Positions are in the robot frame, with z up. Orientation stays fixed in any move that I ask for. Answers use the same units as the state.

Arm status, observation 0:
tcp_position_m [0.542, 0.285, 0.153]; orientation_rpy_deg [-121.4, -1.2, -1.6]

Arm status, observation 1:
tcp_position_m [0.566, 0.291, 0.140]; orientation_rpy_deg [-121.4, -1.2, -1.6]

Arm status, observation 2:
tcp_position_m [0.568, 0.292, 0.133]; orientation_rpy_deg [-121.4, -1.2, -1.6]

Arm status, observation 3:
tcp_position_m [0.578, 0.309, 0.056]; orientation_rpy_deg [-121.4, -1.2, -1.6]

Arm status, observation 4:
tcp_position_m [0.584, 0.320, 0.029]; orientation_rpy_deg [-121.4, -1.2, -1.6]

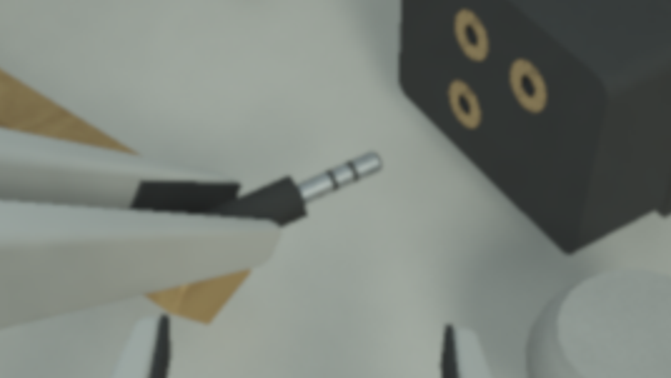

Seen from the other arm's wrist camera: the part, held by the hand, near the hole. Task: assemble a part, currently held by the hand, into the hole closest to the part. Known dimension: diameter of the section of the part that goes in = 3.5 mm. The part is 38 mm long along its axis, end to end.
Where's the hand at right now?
[0.584, 0.320, 0.029]
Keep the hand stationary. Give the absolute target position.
[0.584, 0.320, 0.029]
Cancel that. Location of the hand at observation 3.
[0.578, 0.309, 0.056]
